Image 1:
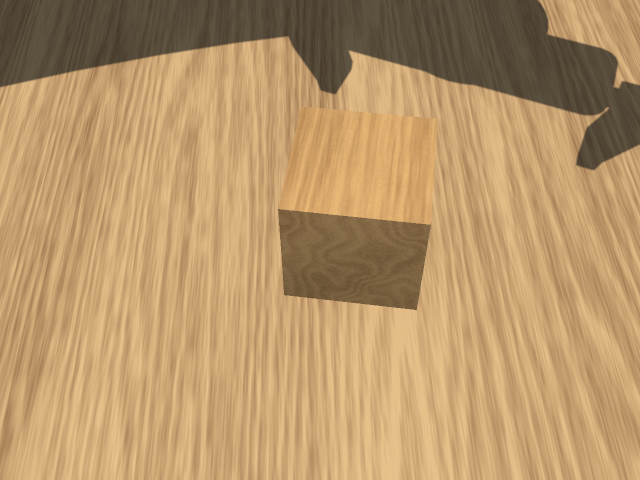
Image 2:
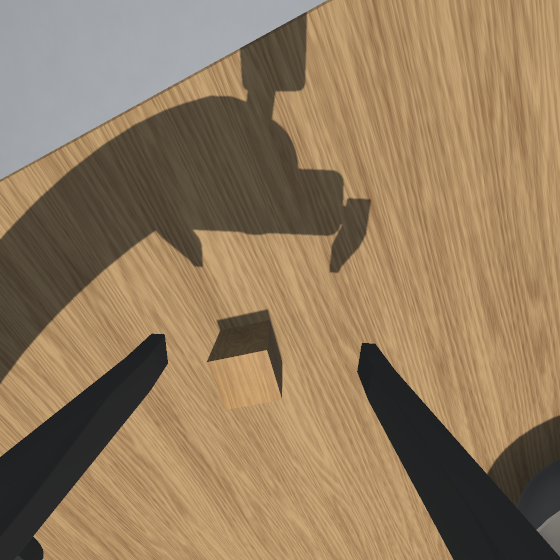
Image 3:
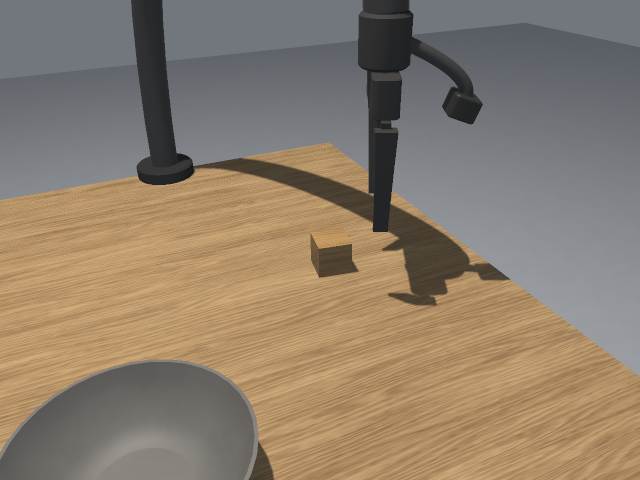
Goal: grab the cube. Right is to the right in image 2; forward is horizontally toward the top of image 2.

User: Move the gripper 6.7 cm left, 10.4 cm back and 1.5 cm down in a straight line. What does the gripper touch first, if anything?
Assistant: Nothing
